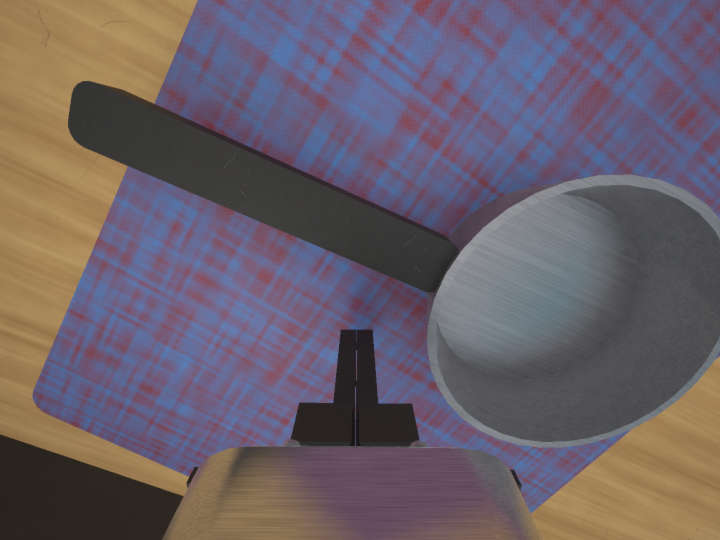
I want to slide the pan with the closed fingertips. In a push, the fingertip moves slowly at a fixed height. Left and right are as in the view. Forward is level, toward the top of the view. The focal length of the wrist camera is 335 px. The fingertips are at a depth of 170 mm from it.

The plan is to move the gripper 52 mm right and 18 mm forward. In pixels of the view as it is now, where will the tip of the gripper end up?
(462, 314)

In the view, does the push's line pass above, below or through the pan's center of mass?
Through it

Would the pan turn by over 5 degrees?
No.
